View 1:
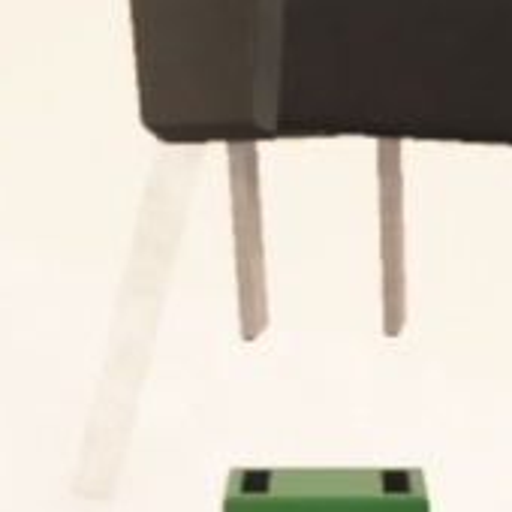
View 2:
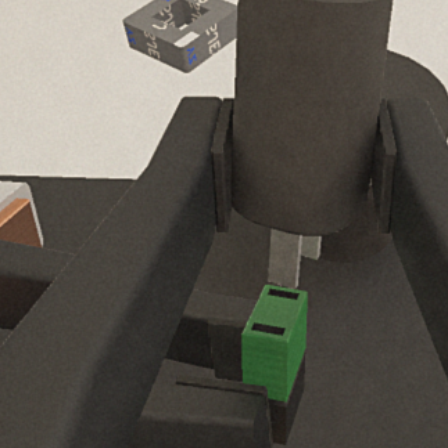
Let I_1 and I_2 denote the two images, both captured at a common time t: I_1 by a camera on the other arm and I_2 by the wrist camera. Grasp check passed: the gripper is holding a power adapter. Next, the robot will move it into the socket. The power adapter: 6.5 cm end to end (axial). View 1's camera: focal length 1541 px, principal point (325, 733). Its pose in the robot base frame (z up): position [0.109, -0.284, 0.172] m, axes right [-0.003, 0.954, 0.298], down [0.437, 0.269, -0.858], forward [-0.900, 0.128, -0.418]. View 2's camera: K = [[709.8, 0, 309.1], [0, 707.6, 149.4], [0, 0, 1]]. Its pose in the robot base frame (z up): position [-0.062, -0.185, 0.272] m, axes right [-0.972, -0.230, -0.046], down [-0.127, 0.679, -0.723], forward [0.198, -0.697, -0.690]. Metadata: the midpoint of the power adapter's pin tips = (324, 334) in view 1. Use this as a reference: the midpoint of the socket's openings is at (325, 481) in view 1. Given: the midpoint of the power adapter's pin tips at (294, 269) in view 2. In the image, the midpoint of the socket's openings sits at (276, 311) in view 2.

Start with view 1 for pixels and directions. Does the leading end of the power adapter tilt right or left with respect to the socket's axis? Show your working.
Leading end at (324, 334)
10 mm back along its center line: (318, 217)
If it were straight, that would be at (324, 217)
The difference has a component of 6.0 px left
At about 11.52 px/mm, that's 6.0 / 11.52 = 0.5 mm
Its rear end leans asin(0.5 / 10) = 3° that way, so its leading end points right
So: Right

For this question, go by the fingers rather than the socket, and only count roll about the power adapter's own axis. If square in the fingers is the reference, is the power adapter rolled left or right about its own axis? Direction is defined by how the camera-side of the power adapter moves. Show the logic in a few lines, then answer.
Across its leading end, its midline runs from (247, 336) to (403, 331)
Square in the fingers, that would run from (247, 341) to (401, 327)
So it's rolled about 22° left
So: Left

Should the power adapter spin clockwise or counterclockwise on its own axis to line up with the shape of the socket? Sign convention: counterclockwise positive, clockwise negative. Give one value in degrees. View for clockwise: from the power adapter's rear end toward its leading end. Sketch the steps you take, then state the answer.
Across its leading end, its midline runs from (247, 336) to (403, 331)
Matched to the socket, that would run from (245, 338) to (404, 330)
So it's rolled about 8° clockwise
So: 8

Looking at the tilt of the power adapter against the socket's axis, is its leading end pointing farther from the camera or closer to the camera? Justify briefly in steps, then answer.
If it were straight, the power adapter would be seen about 79° from end-on
It's seen about 81° from end-on
Its rear end leans 81 - 79 = 2° farther from the camera, so its leading end points closer to the camera
So: Closer

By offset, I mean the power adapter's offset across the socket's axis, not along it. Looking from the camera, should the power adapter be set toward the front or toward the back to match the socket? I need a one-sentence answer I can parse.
It should be set toward the front.

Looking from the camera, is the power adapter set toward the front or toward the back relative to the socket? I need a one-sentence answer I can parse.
It is set toward the back.
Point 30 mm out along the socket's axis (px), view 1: (325, 126)
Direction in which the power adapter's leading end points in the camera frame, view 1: [0.05, 0.92, 0.40]
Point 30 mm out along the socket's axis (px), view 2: (277, 198)
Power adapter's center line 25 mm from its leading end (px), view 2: (302, 168)
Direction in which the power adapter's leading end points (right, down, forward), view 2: [-0.08, 0.91, 0.41]
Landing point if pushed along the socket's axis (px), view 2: (293, 313)
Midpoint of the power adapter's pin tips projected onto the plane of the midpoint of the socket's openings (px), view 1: (324, 468)

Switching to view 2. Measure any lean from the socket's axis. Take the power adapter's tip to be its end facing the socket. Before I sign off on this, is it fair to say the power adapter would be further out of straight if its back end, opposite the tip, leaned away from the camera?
Yes

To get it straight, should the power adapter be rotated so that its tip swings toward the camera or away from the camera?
Away from the camera
